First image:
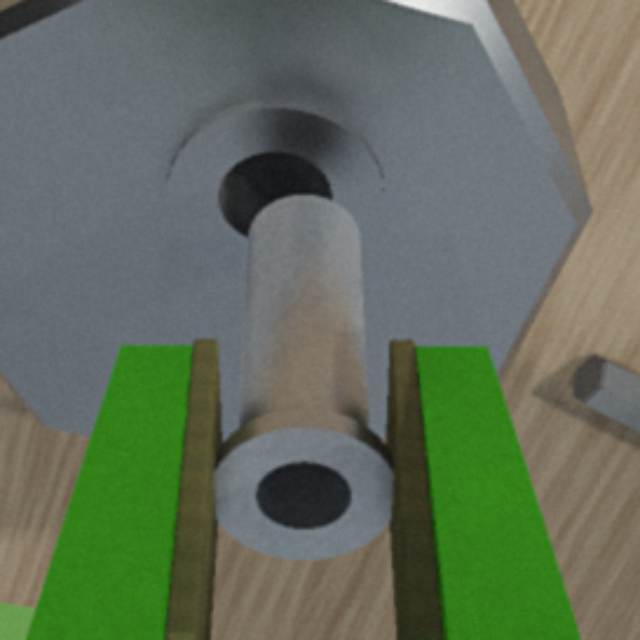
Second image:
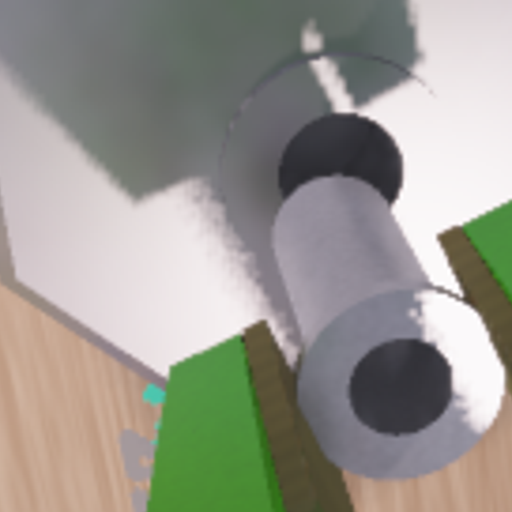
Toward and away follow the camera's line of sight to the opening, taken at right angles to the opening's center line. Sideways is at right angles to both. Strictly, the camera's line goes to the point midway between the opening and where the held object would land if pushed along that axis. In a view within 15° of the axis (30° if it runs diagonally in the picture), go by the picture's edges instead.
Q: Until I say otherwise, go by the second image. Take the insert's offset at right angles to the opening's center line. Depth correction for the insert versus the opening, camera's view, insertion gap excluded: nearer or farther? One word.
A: nearer
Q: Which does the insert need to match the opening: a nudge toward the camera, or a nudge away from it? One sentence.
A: It needs a nudge toward the camera.
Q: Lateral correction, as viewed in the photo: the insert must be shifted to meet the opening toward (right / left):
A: Right
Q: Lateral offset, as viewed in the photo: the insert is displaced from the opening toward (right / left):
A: Left
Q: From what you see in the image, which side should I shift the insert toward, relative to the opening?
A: The right
